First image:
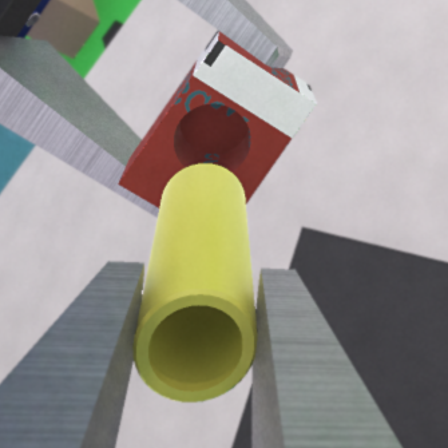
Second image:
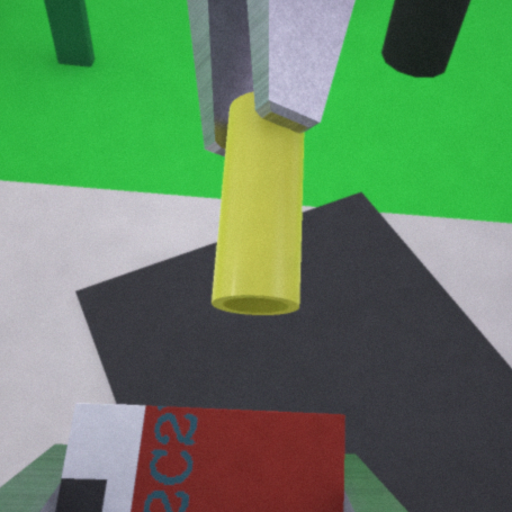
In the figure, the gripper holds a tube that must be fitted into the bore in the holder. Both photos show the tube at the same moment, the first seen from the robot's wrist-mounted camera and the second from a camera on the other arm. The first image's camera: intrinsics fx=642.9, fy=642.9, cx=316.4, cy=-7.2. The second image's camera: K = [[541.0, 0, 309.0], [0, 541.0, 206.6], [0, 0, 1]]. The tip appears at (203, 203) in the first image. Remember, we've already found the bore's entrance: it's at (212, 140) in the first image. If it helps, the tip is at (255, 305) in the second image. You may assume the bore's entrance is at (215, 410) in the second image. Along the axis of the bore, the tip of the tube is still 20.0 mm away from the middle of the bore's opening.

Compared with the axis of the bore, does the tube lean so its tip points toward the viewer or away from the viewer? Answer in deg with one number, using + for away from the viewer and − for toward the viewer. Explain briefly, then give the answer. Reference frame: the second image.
Tip at (255, 305)
30 mm back along its center line: (263, 172)
If it were straight, that would be at (266, 171)
The difference has a component of 1.7 px away from the viewer
At about 1.92 px/mm, that's 1.7 / 1.92 = 0.9 mm
Its rear end leans asin(0.9 / 30) = 2° that way, so its tip points toward the viewer
Final answer: -2

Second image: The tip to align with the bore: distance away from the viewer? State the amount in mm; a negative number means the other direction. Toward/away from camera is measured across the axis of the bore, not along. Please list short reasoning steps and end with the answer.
The second image: tip at (255, 305), bore at (215, 410)
The first image: tip at (203, 203), bore at (212, 140)
Let g be the gap along the axis, d the offset away from the second image's camera, and s the offset to the right in the second image
s ≈ 5.8 mm
In the second image it looks 19.9 mm out along the axis: 1.0 g - 0.02 d = 19.9
In the first image it looks -0.3 mm across the axis (right is positive): 0.87 d - 0.48 s = -0.3
Solving: g = 20.0 mm, d = 2.9 mm
Final answer: -2.9

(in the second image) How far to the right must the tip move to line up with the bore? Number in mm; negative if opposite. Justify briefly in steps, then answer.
Tip at (255, 305), bore at (215, 410)
Gap along the axis ≈ 20.0 mm
Pushed straight in, it lands at (247, 411)
Its miss has a component of 31.9 px to the right
Scale that way ≈ 5.46 px/mm
Offset = 31.9 / 5.46 = 5.8 mm
Final answer: -5.8
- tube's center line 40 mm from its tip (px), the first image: (197, 322)
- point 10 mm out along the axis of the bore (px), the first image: (210, 156)
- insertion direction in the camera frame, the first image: [-0.12, -0.12, 0.99]
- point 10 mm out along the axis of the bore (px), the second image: (221, 353)
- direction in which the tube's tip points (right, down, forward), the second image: [-0.02, 0.92, -0.40]
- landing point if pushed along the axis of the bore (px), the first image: (208, 166)

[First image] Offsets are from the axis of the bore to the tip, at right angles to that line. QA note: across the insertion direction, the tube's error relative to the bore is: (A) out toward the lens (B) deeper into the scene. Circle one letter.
B

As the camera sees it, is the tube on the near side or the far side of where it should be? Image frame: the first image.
the far side
